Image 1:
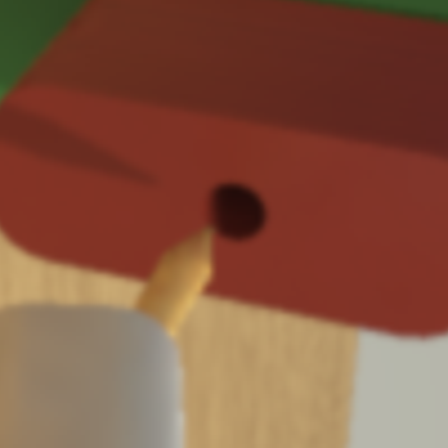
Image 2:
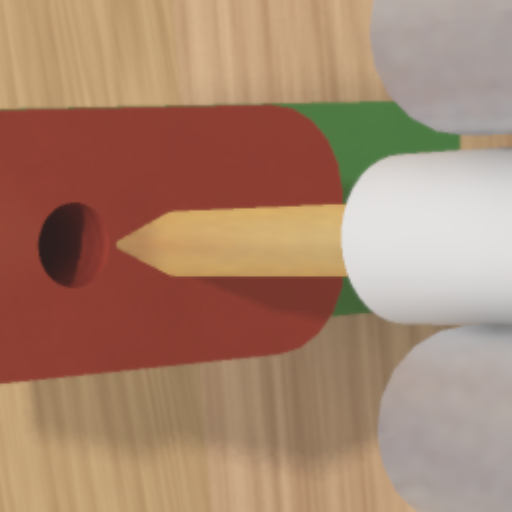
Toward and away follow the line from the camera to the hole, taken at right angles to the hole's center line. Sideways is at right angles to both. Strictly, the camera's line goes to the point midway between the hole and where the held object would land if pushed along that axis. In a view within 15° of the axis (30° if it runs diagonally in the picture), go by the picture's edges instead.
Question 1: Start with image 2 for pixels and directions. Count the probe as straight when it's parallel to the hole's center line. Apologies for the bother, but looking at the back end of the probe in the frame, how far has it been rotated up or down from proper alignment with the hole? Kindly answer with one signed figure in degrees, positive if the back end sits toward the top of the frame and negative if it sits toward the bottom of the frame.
+2°
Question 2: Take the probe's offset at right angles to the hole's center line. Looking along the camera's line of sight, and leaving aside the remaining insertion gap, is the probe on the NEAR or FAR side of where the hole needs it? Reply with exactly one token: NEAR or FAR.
FAR
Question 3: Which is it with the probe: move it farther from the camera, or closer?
Move it closer to the camera, 1.4 mm.
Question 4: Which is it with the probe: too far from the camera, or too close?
Too far from the camera, 1.4 mm.
